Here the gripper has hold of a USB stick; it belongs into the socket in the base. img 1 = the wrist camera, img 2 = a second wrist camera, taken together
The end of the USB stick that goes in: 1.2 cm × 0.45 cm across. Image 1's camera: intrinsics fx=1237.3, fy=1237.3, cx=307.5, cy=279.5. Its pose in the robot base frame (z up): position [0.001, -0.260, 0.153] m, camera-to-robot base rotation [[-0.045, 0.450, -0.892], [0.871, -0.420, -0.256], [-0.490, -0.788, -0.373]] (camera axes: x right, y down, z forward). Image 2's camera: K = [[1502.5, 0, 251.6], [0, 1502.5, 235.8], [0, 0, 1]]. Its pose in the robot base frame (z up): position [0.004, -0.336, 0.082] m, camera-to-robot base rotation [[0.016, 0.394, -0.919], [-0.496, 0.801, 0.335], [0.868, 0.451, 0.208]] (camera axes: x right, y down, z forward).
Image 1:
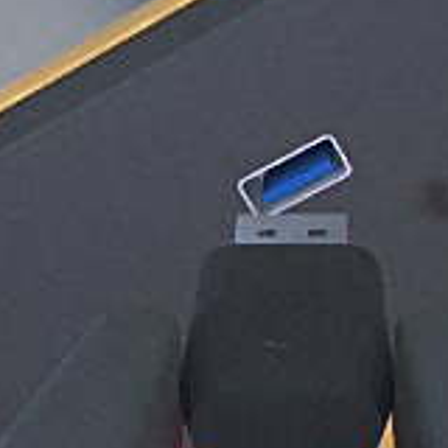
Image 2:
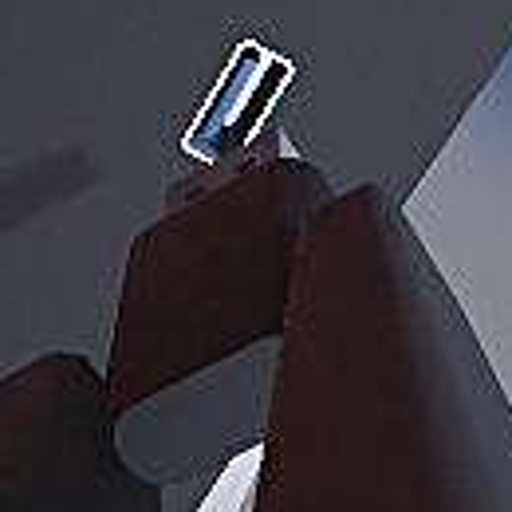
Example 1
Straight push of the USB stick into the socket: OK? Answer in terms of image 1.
Not yet. Roll the USB stick 29.2° counterclockwise, as seen from its tail end. Then guide it straight in.
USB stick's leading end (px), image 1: (292, 231)
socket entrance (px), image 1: (294, 177)
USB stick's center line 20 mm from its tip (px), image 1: (289, 314)
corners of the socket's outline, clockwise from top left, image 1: (239, 184), (329, 136), (349, 171), (260, 218)
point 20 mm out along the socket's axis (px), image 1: (291, 243)
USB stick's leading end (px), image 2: (235, 175)
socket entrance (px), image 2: (237, 106)
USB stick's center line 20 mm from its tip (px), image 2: (229, 274)
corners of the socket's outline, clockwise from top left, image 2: (246, 42), (291, 67), (229, 168), (184, 145)
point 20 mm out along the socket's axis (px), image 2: (233, 185)
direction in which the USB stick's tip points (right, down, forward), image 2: [0.01, -0.43, 0.90]
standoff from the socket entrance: 17 mm
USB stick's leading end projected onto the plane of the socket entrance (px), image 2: (237, 108)
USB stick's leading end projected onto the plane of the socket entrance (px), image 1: (294, 176)
